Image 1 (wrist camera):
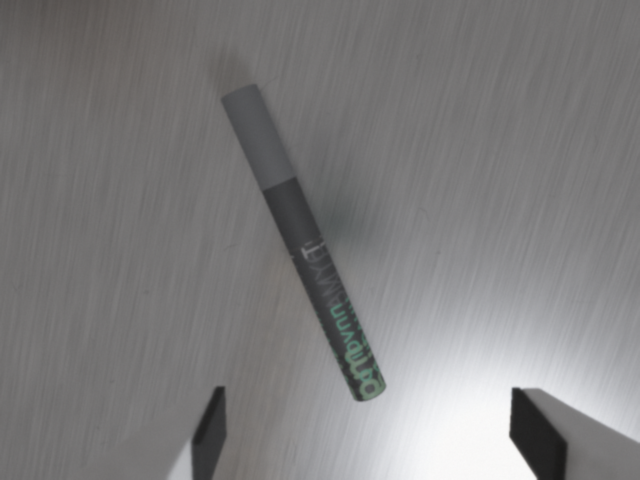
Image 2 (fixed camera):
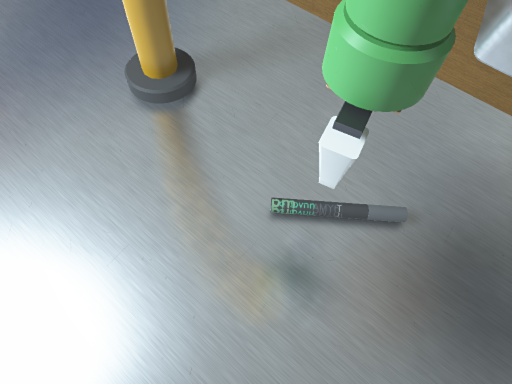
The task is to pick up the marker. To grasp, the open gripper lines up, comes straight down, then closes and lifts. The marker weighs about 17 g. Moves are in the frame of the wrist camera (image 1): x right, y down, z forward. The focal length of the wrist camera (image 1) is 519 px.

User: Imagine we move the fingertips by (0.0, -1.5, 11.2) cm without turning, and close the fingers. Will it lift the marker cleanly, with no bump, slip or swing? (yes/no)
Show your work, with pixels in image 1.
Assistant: Open fingertips: (273, 291) and (415, 291)
Their height above the table: 0.6 cm
Way in: clear.
The fingers overlap it by 1.0 cm from their tips.
Width at the pads: 2.3 cm
Once gripped, the pads press on it head-on.
Weight: about 17 g
Center of mass: (306, 247), 2.2 cm horizontally from the middle of where it's gripped
The pads can hold that.
Answer: yes

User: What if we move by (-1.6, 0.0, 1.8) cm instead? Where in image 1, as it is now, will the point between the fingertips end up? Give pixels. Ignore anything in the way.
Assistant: (299, 387)

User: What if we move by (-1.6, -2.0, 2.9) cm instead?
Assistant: (298, 304)

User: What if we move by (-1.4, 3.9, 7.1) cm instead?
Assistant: (311, 455)
